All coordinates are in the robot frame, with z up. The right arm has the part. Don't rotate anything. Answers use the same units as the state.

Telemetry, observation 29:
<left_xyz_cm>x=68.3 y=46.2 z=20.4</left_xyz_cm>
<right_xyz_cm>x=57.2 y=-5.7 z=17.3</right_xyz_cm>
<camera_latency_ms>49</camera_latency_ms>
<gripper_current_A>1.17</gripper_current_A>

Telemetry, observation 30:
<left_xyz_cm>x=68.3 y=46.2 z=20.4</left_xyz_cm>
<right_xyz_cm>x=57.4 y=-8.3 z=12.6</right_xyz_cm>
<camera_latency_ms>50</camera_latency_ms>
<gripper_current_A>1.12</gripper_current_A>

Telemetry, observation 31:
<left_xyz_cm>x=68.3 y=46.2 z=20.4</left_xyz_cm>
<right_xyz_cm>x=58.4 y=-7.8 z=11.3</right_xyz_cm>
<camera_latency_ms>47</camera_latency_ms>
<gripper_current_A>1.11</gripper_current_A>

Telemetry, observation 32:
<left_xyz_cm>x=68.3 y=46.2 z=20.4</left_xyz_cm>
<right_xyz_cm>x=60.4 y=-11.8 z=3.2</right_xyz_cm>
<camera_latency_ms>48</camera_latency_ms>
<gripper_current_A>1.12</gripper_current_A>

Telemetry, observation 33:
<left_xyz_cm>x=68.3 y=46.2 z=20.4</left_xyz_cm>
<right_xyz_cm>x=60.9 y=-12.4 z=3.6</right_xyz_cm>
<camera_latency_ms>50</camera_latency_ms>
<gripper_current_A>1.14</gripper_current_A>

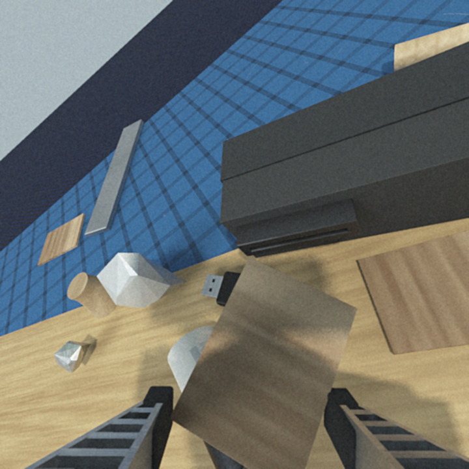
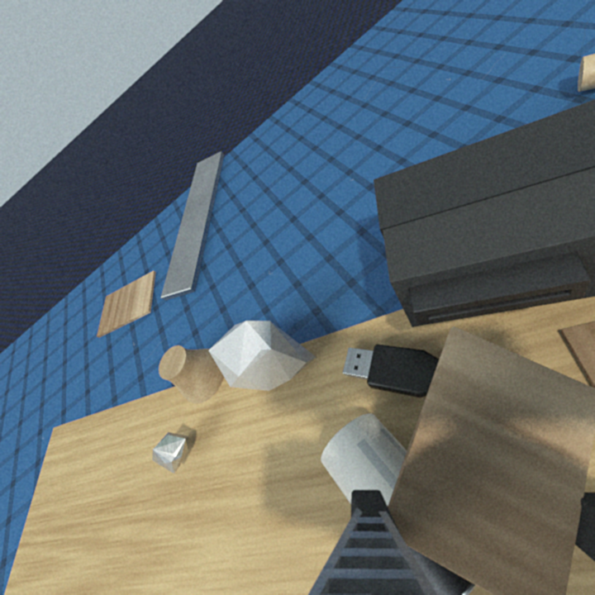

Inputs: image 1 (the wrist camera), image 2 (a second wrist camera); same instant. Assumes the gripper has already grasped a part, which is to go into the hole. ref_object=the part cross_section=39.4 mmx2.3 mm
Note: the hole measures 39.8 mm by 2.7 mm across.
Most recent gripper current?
1.14 A
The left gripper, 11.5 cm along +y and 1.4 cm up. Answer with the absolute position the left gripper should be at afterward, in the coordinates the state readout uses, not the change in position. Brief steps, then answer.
Now at x=68.3 y=46.2 z=20.4
Move by x=0.0 y=11.5 z=1.4
x: 68.3 + 0.0 = 68.3
y: 46.2 + 11.5 = 57.7
z: 20.4 + 1.4 = 21.8
=> x=68.3 y=57.7 z=21.8
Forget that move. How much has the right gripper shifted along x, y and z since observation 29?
x=3.7 y=-6.7 z=-13.7
